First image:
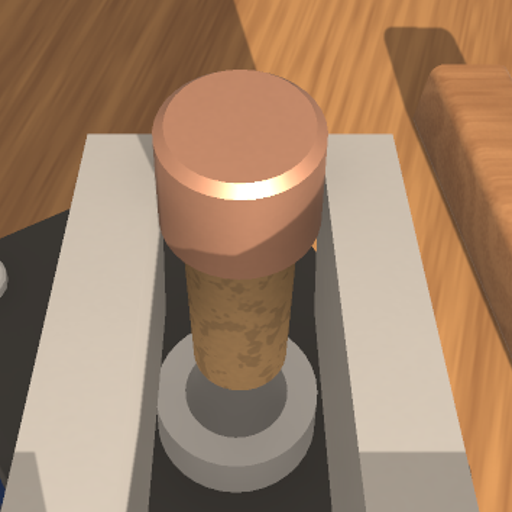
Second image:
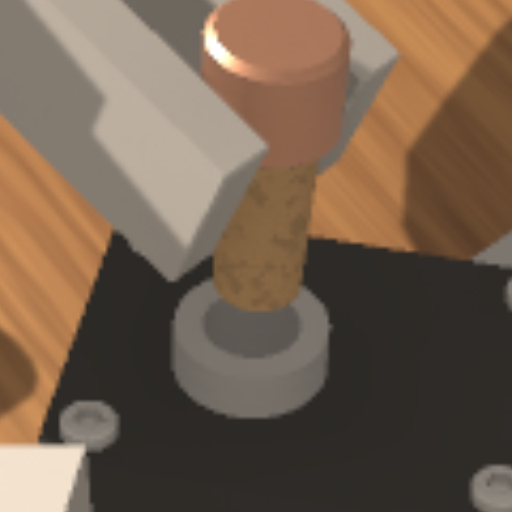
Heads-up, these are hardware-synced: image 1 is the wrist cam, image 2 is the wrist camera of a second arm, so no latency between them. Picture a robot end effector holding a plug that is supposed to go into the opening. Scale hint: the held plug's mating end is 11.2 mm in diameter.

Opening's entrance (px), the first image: [236, 390]
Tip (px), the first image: [240, 349]
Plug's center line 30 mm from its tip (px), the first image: [240, 172]
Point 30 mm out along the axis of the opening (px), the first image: [237, 237]
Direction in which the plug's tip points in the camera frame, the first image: [0.00, 0.68, 0.73]
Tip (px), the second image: [257, 281]
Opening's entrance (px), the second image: [252, 324]
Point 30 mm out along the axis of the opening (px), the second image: [259, 125]
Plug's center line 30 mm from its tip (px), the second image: [274, 78]
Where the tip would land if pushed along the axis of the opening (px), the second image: [255, 329]
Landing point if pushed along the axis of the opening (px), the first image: [239, 383]
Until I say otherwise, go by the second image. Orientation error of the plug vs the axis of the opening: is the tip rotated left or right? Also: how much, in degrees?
Left, 2 degrees
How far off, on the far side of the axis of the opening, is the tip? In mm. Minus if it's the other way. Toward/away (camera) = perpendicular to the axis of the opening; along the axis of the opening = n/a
-1
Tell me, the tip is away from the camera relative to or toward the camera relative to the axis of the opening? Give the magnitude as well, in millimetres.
Toward, 1 mm
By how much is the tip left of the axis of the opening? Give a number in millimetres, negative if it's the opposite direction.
0
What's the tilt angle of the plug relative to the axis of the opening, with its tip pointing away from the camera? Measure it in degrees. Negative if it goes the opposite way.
1
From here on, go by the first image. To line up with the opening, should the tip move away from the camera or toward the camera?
Toward
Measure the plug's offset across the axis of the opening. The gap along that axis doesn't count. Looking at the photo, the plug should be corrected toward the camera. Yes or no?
Yes
